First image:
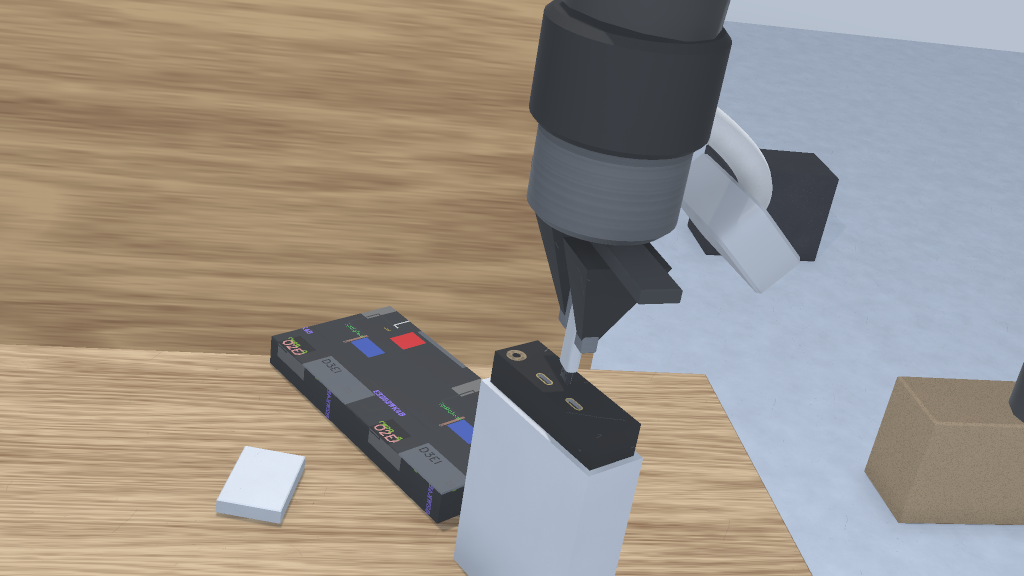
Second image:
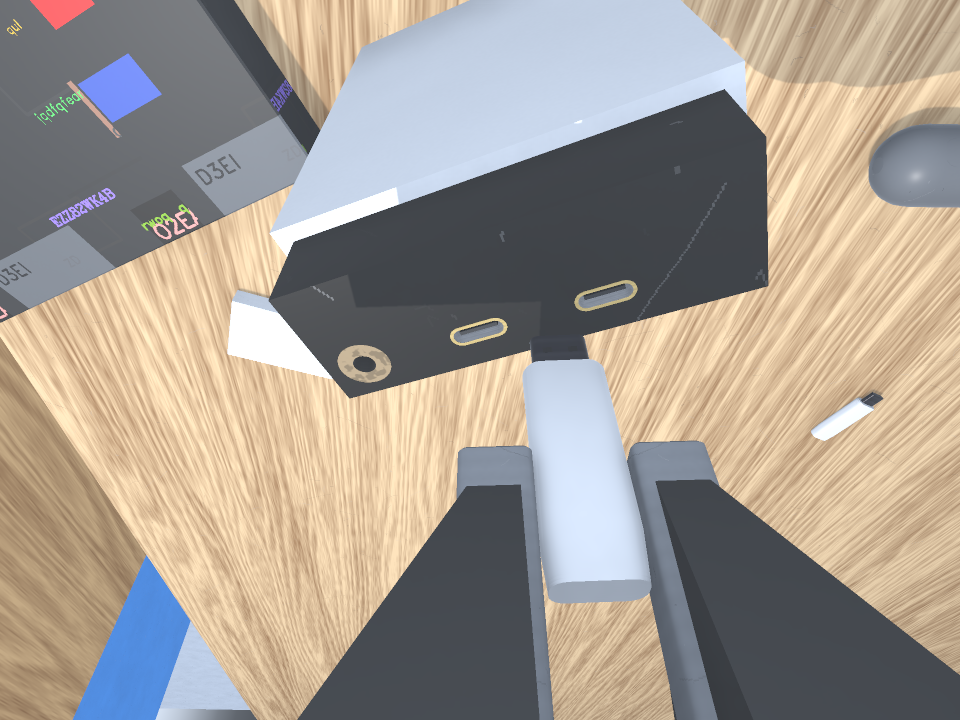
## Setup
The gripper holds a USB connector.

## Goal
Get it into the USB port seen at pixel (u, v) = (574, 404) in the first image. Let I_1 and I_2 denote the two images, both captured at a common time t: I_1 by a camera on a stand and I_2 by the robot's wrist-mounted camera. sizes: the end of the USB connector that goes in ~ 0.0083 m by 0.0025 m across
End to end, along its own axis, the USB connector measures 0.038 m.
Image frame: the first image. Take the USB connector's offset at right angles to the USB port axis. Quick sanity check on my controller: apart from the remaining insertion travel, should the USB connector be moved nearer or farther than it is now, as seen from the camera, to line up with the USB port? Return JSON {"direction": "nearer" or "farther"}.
{"direction": "nearer"}
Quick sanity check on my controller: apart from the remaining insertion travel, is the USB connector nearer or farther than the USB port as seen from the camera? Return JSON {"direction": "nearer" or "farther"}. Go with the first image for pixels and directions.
{"direction": "farther"}
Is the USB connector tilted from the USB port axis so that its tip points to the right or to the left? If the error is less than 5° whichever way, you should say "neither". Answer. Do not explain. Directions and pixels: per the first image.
neither
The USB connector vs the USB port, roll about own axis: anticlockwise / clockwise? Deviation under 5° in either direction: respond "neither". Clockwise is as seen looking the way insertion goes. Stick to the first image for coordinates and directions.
clockwise
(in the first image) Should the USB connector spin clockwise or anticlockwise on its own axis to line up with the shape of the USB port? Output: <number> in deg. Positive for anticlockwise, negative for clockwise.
+18
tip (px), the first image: (565, 379)
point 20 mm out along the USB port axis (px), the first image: (581, 364)
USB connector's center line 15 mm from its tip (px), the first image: (571, 350)
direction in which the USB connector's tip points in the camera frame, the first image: [-0.16, 0.87, 0.47]
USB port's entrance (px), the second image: (605, 295)
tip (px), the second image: (556, 340)
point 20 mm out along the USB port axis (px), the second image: (630, 390)
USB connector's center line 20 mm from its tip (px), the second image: (575, 447)
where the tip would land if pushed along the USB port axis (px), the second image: (552, 308)
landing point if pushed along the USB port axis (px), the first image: (562, 393)
